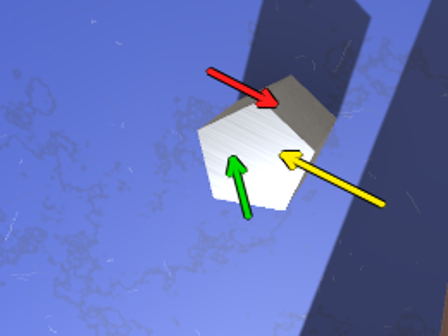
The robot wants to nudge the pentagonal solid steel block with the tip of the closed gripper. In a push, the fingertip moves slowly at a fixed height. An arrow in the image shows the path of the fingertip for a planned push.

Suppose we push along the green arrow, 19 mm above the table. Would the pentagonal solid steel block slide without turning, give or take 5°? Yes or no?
No
